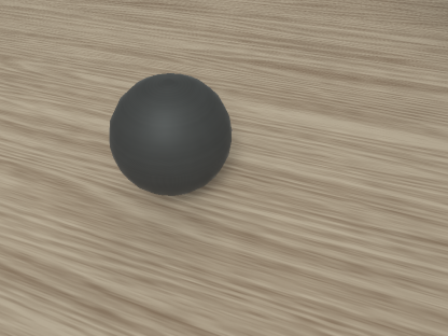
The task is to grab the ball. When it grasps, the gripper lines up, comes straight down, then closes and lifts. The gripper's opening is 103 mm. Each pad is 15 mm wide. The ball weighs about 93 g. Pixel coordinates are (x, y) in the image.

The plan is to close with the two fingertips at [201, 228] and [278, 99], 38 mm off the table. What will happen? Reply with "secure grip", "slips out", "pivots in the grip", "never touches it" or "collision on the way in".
never touches it
